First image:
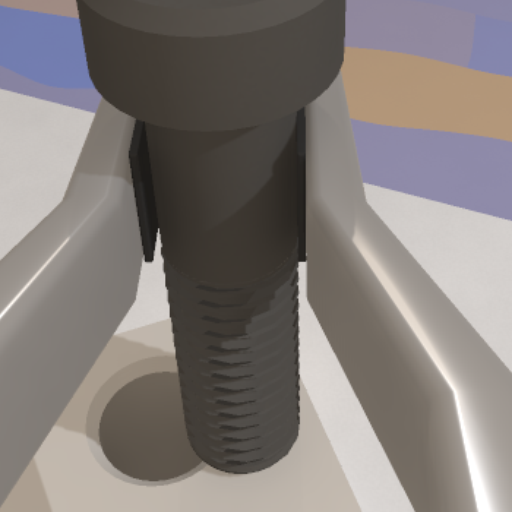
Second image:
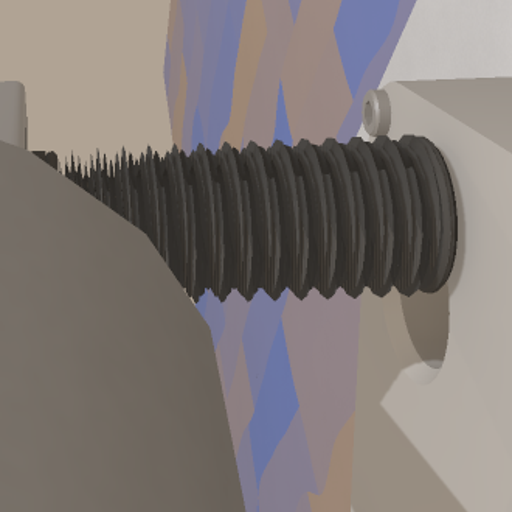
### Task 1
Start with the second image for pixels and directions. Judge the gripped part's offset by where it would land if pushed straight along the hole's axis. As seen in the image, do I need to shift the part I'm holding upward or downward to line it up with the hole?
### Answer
downward
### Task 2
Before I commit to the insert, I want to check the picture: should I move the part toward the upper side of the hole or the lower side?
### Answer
Move it toward the lower side in the picture.
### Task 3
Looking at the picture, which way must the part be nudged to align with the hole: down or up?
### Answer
Down
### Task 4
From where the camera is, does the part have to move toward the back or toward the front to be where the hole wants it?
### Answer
back
